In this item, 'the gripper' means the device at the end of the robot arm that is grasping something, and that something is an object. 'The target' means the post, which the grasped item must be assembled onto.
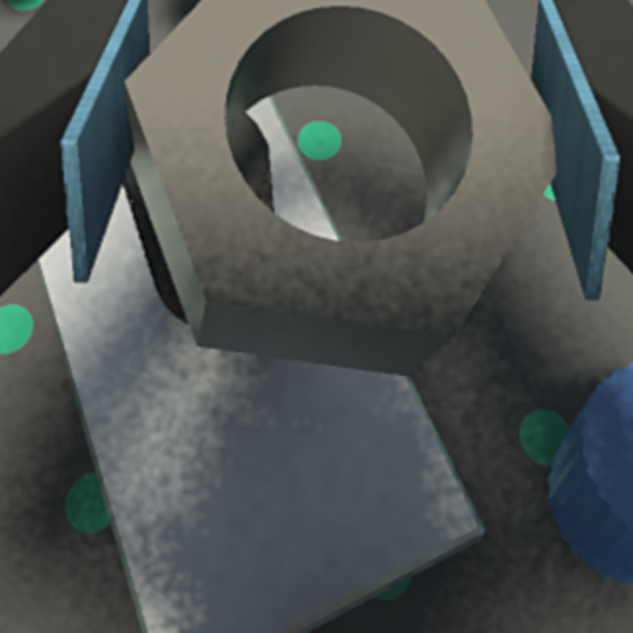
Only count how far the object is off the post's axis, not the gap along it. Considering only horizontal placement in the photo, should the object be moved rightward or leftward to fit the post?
It should be moved leftward.
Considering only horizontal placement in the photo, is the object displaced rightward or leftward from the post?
It's displaced rightward.
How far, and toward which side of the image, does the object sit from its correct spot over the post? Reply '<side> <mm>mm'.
right 16mm
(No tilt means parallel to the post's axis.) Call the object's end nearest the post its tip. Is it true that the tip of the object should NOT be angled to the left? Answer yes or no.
yes
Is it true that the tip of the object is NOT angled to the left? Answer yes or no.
no
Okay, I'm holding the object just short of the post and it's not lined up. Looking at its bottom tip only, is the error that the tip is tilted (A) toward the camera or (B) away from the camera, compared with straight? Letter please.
B
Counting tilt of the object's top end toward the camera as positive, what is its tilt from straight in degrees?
9°
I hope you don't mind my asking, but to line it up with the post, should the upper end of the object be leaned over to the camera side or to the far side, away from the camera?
Far side
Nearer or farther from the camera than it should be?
nearer
